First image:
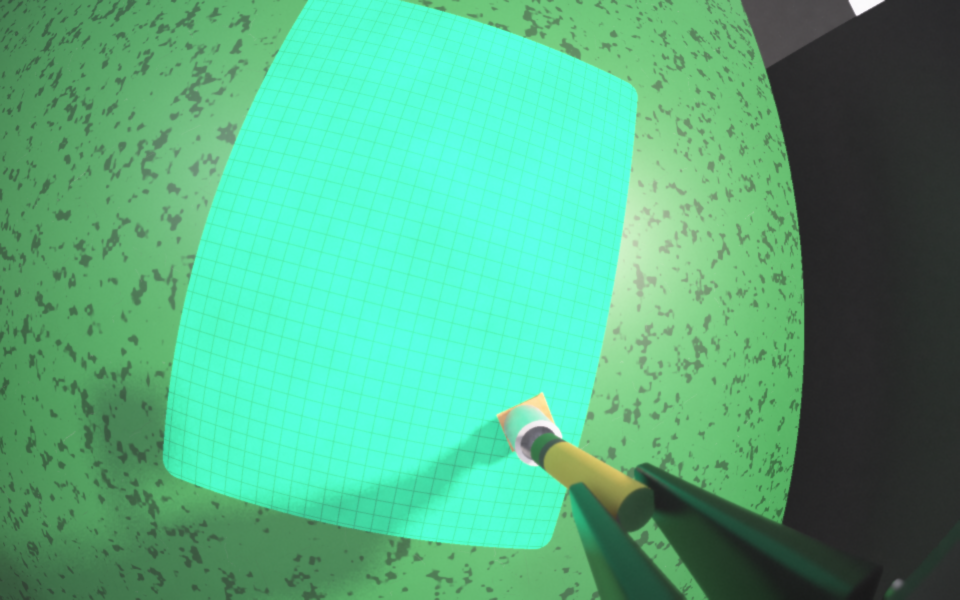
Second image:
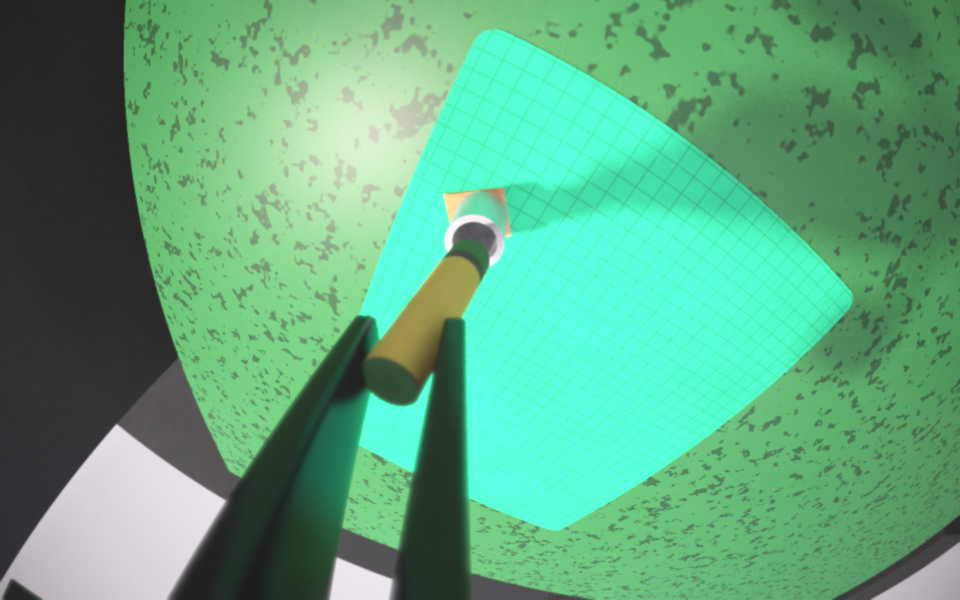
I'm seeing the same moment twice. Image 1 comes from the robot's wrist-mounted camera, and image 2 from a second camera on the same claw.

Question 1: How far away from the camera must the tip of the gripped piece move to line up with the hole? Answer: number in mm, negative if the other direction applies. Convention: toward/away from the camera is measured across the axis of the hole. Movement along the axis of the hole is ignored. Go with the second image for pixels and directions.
-1.2
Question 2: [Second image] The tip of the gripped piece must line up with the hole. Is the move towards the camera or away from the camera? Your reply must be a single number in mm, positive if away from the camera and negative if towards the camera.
-1.2
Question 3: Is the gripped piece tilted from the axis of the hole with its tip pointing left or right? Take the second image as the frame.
right
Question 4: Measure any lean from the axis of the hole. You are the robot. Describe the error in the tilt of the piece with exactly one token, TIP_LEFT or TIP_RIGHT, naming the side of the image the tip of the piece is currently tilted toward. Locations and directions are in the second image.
TIP_RIGHT
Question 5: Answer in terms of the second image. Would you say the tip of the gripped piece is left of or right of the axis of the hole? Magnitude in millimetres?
0.3 mm left
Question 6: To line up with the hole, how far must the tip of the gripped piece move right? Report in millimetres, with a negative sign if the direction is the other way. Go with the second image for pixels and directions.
0.3
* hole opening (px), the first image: (538, 443)
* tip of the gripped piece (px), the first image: (546, 449)
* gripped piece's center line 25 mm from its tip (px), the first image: (573, 468)
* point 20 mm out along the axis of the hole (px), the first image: (550, 458)
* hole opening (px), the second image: (474, 242)
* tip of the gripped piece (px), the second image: (469, 259)
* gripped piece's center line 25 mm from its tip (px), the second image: (446, 293)
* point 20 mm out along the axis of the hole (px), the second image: (468, 266)
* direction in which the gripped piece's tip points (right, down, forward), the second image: [0.26, -0.52, 0.81]
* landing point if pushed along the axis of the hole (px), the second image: (472, 245)
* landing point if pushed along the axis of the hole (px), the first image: (539, 441)
